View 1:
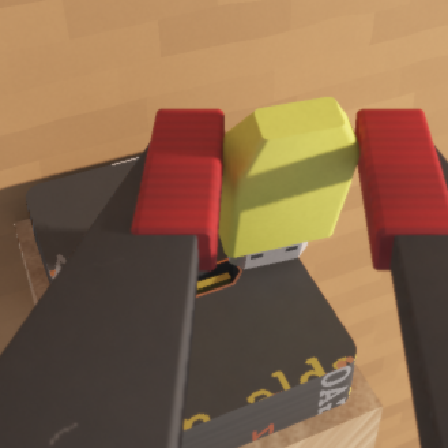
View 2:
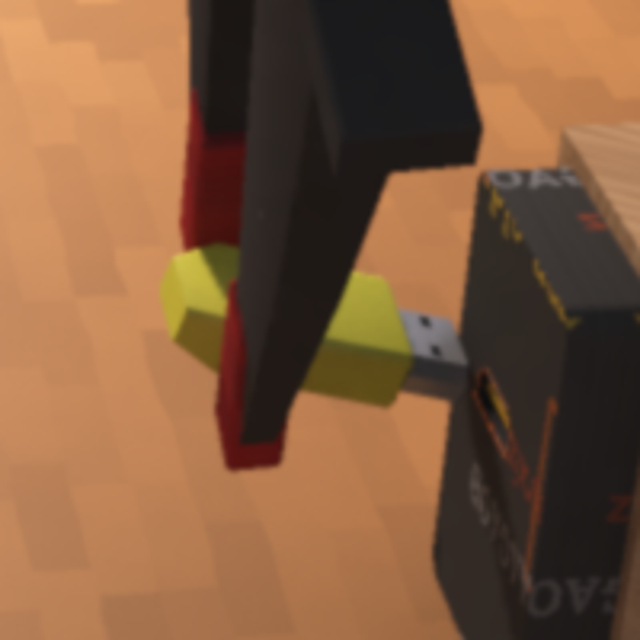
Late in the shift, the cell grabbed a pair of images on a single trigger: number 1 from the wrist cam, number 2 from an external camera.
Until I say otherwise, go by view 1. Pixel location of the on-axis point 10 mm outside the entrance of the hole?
(197, 240)

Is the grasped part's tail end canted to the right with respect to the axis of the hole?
Yes

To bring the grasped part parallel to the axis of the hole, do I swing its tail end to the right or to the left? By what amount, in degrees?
4 degrees left

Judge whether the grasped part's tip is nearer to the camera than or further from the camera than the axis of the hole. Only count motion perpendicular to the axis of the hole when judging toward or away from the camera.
Further

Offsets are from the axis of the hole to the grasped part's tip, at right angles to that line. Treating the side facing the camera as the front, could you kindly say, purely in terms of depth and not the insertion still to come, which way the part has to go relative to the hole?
Toward the front

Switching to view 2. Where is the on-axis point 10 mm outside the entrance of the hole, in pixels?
(414, 411)

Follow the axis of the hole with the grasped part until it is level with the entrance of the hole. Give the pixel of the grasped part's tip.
(468, 355)

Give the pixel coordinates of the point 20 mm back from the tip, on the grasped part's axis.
(309, 327)

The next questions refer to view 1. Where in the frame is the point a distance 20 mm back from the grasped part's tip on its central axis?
(282, 191)

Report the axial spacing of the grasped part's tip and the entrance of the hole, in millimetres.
1.9

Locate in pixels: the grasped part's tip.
(267, 252)

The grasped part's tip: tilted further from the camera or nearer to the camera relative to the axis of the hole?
Further

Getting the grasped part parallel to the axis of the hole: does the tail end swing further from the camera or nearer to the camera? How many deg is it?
15 degrees further

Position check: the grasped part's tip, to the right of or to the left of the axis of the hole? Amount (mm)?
11.8 mm right

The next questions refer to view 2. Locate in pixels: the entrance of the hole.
(493, 407)

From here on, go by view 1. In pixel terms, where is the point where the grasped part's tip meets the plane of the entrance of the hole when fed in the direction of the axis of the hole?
(267, 260)

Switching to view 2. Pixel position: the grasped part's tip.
(454, 356)

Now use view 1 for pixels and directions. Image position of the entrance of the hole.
(199, 281)

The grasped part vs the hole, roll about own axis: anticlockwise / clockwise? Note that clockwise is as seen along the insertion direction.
Clockwise

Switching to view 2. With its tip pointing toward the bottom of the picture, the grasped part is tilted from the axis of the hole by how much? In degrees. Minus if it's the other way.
+13

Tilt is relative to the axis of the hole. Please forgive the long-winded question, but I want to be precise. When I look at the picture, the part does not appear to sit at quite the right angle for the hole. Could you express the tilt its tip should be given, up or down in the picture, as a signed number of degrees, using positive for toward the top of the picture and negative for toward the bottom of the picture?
+13°

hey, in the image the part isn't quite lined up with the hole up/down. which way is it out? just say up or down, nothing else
up

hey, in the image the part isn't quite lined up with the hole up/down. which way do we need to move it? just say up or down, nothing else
down
